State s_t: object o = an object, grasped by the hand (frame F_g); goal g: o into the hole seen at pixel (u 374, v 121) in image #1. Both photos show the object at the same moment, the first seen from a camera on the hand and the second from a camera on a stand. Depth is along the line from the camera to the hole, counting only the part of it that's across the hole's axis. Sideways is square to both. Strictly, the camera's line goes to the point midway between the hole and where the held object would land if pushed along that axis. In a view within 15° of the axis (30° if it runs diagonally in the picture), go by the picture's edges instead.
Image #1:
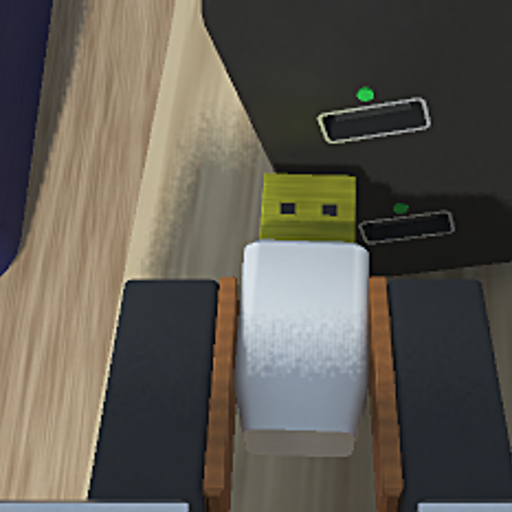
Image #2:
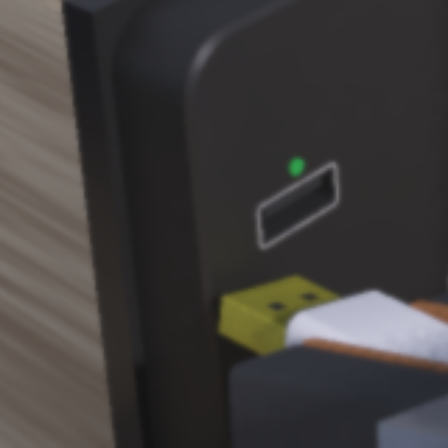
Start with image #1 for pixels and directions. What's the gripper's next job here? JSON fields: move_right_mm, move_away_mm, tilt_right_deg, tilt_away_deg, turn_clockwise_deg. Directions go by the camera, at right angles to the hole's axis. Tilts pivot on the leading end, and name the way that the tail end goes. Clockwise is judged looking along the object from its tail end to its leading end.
{"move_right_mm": 8.3, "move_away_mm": -9.3, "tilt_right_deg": 1, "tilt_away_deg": 1, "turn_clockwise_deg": -15}
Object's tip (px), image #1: (310, 183)
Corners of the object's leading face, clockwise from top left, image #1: (264, 171), (356, 174), (354, 195), (265, 192)
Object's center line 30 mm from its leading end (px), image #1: (301, 392)
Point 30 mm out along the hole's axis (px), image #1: (381, 336)
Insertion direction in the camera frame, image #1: [0.01, -0.86, 0.51]
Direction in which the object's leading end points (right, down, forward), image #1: [0.04, -0.85, 0.52]
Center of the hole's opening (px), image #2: (298, 205)
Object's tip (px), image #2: (257, 303)
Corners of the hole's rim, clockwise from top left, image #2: (258, 209), (333, 164), (336, 201), (262, 246)
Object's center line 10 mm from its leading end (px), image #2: (317, 333)
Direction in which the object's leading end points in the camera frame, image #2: [-0.72, -0.19, 0.67]
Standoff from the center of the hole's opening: 2.6 mm
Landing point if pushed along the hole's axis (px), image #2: (242, 295)
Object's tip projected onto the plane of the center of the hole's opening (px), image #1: (310, 167)
